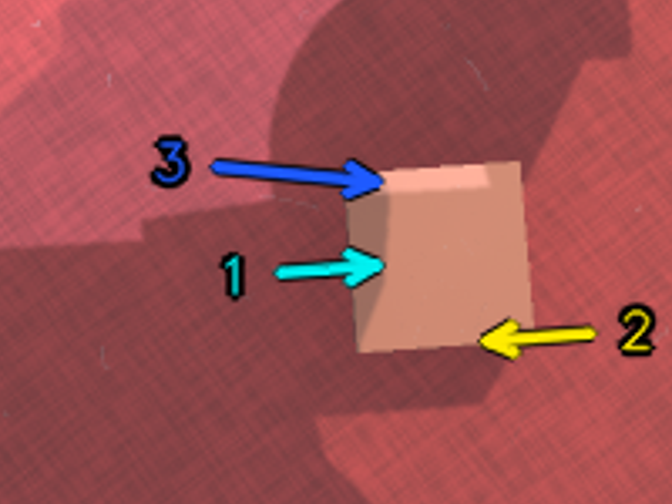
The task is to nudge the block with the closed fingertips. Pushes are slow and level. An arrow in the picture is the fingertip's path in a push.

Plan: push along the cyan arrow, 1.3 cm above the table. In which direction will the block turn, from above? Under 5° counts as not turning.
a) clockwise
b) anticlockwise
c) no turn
c
